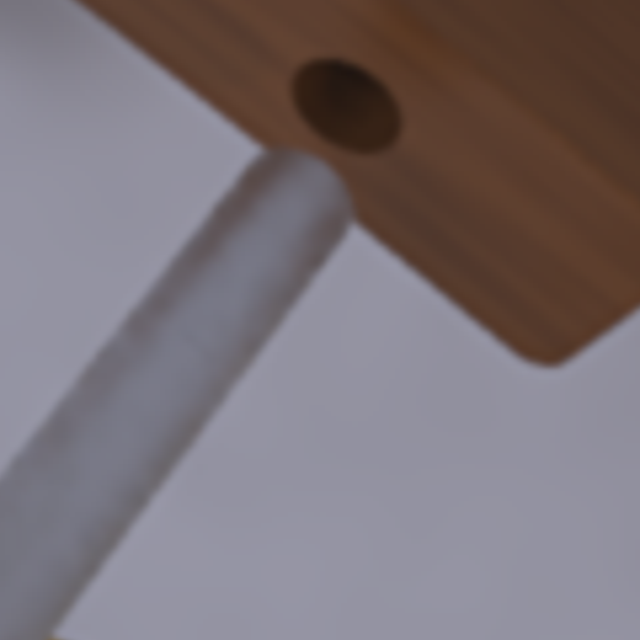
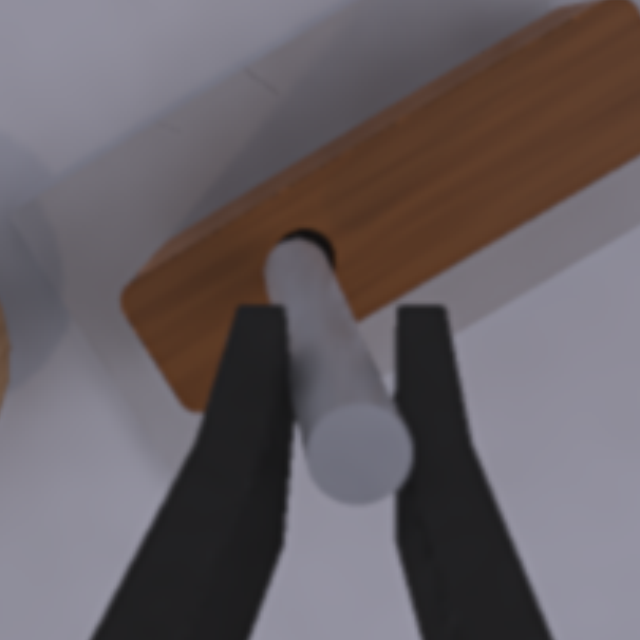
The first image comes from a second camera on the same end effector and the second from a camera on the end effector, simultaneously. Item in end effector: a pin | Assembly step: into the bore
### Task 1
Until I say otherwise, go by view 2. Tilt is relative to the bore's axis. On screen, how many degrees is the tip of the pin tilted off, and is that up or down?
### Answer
2°, up

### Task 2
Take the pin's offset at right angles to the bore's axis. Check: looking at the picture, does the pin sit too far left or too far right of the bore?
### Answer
Too far left

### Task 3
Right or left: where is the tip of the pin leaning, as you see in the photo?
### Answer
left

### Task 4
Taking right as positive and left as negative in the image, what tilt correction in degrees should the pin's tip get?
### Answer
5°

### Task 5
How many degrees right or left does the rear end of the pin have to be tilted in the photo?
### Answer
5° left.
